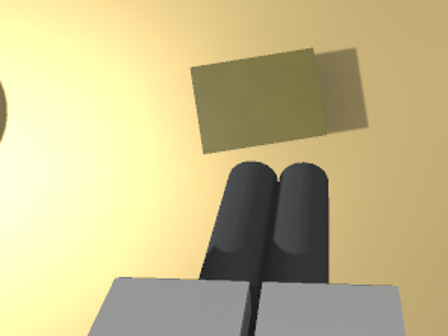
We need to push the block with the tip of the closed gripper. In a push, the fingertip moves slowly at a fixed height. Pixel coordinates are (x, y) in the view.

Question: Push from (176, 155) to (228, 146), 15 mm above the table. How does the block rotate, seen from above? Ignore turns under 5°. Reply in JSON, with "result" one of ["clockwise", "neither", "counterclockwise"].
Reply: {"result": "counterclockwise"}
